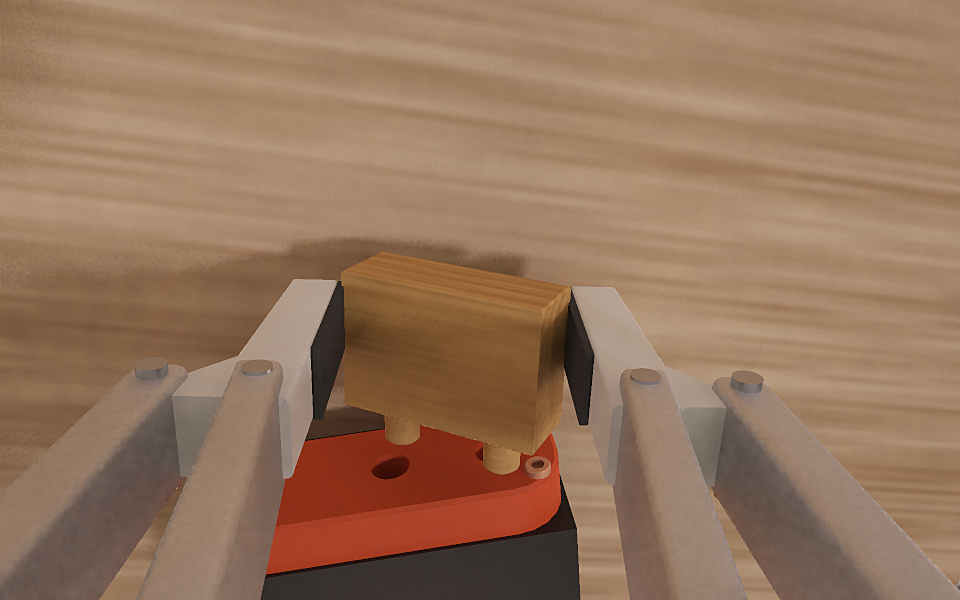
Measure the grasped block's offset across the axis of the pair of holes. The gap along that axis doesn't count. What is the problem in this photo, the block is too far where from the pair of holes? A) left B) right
B

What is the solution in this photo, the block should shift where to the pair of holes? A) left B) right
A

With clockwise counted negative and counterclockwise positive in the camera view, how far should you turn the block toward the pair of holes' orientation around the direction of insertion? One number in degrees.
+32°

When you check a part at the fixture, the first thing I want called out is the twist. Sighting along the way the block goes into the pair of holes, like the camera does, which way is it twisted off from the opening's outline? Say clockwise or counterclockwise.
clockwise

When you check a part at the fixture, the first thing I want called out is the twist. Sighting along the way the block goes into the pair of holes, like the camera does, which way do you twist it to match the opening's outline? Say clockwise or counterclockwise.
counterclockwise

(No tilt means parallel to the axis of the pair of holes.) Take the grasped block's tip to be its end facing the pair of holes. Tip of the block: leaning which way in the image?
Left

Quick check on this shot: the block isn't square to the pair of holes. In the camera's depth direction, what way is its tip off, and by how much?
Toward the camera, 7°

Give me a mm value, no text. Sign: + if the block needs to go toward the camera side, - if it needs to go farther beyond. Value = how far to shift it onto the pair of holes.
-7.2

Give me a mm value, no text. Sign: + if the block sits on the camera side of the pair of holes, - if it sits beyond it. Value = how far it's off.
7.2

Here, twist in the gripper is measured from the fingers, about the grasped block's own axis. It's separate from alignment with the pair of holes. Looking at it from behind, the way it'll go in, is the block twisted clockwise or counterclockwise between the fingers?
clockwise

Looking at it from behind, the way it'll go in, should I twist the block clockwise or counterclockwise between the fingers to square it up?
counterclockwise

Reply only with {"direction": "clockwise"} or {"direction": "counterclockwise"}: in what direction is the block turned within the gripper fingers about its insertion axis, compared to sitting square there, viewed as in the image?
{"direction": "clockwise"}
